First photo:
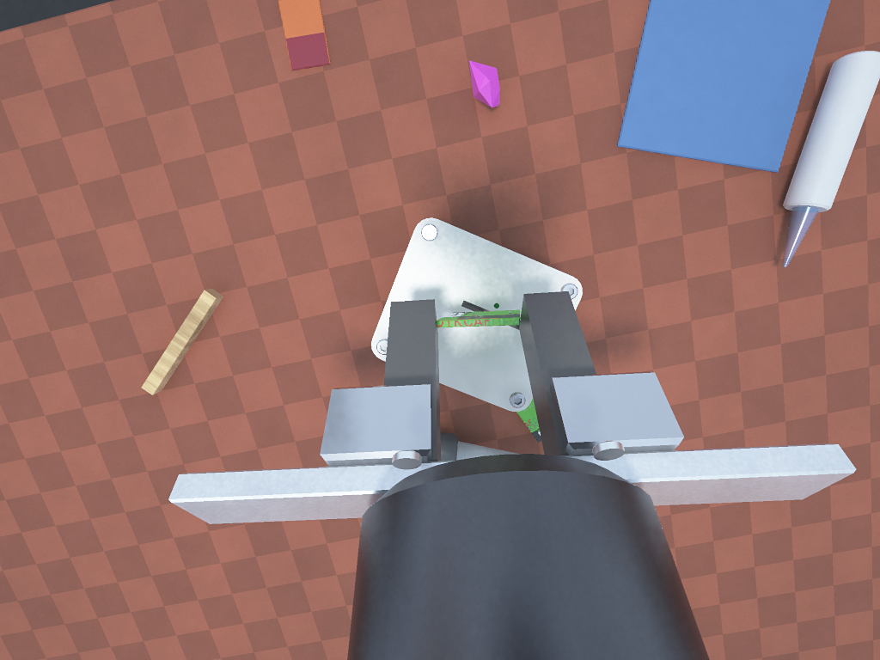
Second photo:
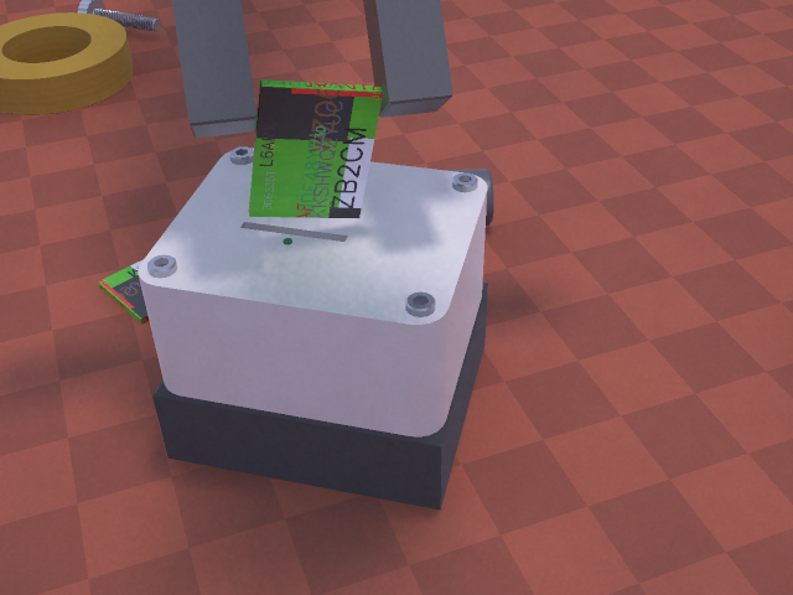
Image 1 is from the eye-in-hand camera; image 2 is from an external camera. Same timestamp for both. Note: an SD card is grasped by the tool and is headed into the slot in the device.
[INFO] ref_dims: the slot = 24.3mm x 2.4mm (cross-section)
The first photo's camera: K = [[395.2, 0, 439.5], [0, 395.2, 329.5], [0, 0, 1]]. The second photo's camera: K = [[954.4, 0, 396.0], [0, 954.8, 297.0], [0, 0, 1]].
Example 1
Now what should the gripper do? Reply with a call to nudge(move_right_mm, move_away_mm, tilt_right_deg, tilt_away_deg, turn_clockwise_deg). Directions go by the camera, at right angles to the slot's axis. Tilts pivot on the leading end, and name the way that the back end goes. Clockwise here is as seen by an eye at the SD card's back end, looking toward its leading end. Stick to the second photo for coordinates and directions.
nudge(-2.7, 1.3, -11, 4, 26)
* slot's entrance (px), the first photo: (492, 315)
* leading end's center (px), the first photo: (486, 314)
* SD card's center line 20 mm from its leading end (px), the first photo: (481, 319)
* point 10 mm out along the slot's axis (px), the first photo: (495, 319)
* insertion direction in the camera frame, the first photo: [0.01, -0.19, 0.98]
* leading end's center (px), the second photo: (304, 215)
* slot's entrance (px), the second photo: (293, 231)
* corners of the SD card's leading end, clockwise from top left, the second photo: (248, 211), (357, 213), (359, 219), (249, 217)
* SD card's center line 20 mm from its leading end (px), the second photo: (315, 137)
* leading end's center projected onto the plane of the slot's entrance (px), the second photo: (306, 233)
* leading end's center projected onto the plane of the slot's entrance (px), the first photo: (485, 312)
